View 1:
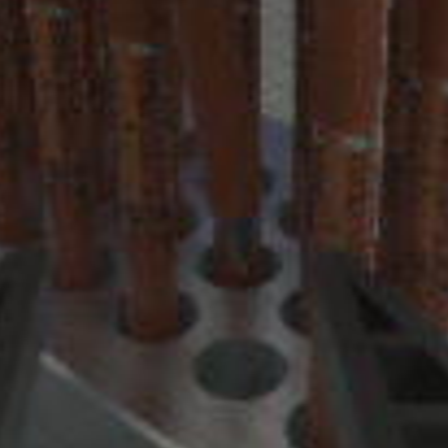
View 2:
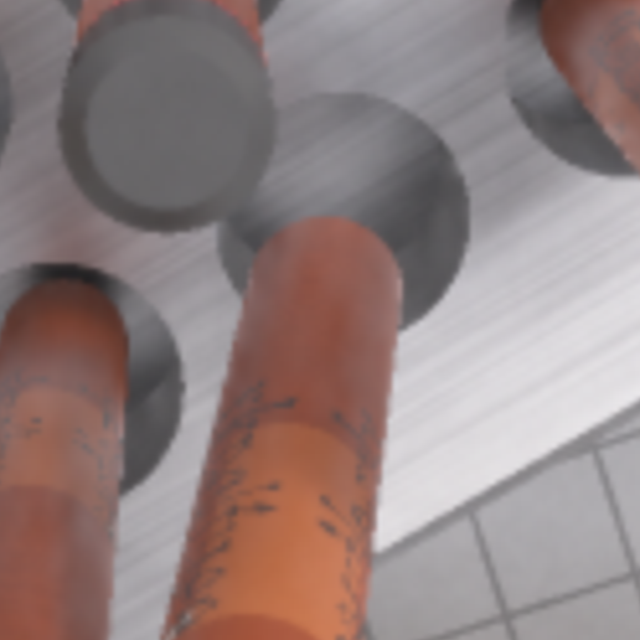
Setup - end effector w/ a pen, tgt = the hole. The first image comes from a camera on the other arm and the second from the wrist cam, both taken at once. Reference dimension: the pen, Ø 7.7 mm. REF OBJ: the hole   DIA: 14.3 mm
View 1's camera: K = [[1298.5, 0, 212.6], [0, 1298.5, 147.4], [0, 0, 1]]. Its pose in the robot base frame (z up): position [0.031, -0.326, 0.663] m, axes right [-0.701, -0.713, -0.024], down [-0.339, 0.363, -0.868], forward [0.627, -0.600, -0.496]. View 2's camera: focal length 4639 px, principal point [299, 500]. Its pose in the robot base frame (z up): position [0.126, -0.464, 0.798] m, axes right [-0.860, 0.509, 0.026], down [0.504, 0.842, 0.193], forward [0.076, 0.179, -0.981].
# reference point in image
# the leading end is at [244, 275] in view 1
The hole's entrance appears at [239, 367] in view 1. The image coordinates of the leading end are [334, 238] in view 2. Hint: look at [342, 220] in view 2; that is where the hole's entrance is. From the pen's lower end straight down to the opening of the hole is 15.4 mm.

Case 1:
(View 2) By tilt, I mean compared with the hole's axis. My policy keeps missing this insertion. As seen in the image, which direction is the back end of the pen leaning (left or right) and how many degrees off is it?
Left, 4 degrees
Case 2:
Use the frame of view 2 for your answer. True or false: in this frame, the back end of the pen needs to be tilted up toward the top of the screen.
True
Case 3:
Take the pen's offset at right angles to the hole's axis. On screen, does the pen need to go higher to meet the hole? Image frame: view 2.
No
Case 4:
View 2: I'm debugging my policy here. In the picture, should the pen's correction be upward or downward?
Downward
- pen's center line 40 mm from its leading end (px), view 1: [204, 7]
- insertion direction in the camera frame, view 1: [0.02, 0.87, 0.50]
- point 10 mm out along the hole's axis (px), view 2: [348, 245]
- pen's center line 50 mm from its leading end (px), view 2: [285, 515]
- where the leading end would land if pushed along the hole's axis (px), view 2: [325, 200]
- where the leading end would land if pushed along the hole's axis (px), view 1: [245, 362]
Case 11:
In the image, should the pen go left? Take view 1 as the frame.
Yes
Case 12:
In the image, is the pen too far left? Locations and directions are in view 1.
No
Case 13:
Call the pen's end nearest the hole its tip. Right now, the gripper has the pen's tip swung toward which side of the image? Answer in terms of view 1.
Right
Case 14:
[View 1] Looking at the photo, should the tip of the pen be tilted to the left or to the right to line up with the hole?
To the left.
